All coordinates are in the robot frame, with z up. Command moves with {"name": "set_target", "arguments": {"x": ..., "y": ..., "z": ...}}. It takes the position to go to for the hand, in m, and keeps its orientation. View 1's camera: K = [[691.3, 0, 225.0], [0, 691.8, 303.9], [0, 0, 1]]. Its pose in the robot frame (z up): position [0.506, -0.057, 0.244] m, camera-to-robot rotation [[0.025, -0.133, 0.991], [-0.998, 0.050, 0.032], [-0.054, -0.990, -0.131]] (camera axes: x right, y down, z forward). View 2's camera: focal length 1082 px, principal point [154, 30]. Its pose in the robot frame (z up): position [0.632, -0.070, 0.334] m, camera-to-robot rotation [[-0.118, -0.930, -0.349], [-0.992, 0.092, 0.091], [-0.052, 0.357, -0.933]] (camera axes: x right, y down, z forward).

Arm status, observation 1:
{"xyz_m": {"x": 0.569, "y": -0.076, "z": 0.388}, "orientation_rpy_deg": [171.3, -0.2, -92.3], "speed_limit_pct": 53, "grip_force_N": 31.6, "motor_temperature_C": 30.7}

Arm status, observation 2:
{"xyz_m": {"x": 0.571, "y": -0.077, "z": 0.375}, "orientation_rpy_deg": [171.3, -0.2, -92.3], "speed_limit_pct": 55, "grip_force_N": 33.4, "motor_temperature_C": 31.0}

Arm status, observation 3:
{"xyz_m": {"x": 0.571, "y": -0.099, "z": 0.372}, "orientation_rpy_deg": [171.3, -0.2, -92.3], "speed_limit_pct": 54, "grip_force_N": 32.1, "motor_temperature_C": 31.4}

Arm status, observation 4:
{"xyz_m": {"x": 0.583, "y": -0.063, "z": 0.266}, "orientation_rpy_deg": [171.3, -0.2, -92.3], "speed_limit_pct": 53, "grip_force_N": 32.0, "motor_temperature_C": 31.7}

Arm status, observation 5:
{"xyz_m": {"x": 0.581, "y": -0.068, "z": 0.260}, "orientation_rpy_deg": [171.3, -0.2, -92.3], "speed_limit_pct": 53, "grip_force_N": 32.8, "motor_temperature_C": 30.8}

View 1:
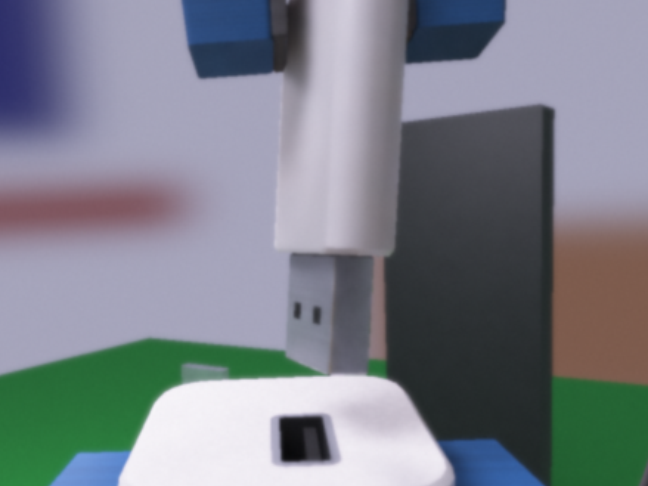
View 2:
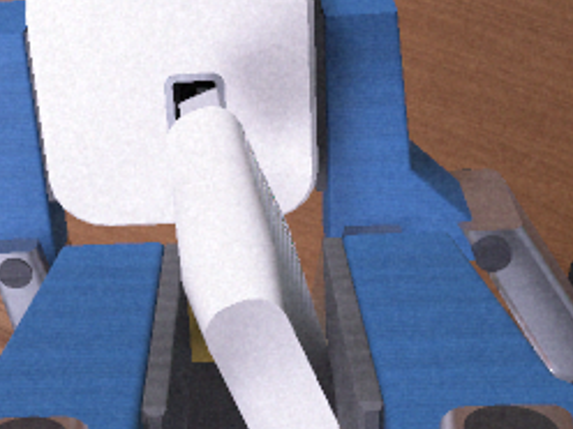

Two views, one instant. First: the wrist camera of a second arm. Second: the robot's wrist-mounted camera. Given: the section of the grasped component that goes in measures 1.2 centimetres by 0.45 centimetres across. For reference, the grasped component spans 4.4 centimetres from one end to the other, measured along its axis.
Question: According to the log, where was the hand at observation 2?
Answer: {"x": 0.571, "y": -0.077, "z": 0.375}
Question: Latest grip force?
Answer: 32.8 N
